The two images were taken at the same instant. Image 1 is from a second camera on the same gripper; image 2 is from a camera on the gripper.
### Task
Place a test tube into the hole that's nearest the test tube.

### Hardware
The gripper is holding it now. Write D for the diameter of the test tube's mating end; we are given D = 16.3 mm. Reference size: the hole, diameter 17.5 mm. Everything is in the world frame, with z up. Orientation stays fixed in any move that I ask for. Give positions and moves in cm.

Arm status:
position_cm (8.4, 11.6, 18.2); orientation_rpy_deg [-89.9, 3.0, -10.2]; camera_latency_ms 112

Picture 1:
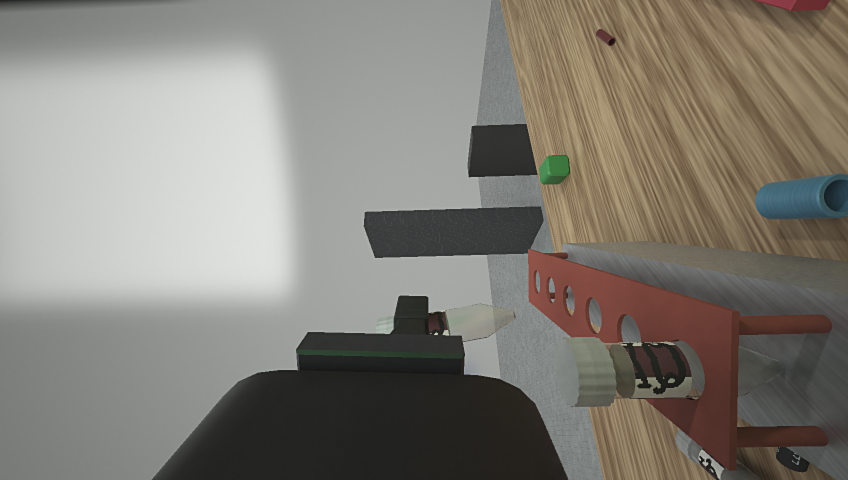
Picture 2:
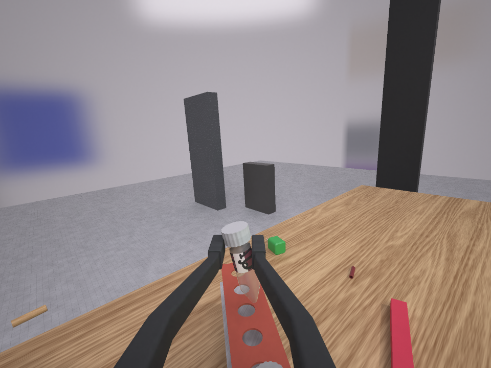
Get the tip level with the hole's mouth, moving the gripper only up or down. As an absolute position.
(8.4, 11.6, 14.3)
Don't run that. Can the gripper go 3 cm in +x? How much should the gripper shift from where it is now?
(3.0, 0.0, 0.0)
